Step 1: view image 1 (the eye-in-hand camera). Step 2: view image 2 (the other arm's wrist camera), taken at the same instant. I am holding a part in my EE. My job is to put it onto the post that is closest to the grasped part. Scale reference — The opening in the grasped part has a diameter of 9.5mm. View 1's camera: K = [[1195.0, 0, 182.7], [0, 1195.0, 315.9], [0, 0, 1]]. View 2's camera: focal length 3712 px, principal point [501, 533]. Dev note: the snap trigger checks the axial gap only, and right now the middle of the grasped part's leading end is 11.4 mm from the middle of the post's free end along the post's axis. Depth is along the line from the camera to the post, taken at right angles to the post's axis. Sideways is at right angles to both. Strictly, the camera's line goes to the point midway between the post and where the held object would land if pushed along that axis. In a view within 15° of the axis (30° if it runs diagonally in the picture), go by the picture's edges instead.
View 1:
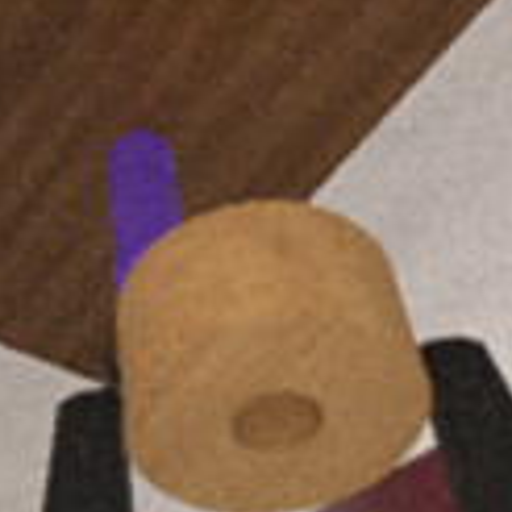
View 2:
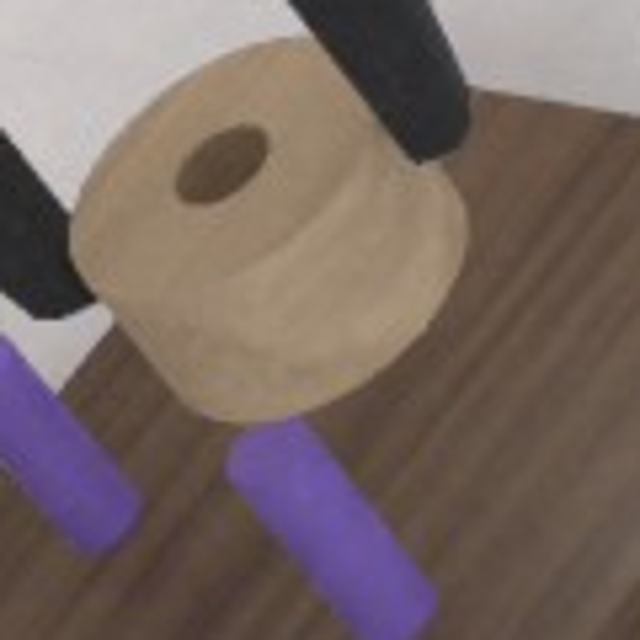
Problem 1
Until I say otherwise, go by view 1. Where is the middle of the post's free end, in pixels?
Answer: [150, 280]
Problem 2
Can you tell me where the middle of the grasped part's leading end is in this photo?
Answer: [256, 309]
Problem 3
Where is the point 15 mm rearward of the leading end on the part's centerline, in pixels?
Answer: [275, 412]
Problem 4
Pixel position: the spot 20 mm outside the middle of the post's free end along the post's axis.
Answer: [163, 406]
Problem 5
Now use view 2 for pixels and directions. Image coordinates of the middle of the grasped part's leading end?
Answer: [315, 291]
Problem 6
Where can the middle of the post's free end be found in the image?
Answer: [266, 449]
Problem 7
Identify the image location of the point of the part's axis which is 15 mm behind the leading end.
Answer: [230, 177]
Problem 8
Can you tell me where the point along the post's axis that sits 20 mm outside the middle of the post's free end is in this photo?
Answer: [152, 303]
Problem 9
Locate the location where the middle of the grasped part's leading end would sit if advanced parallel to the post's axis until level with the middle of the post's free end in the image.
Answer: [377, 374]
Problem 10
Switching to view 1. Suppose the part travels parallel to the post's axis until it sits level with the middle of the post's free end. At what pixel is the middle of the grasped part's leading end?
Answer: [243, 242]
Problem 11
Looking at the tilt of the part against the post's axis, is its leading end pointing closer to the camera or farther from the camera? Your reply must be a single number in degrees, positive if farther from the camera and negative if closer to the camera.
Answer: -0.4
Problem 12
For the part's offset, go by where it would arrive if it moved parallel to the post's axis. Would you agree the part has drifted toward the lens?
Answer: Yes
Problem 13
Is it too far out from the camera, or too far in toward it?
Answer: Too far in toward the camera, 4.0 mm.
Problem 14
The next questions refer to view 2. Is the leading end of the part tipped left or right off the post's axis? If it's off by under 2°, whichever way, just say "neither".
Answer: neither
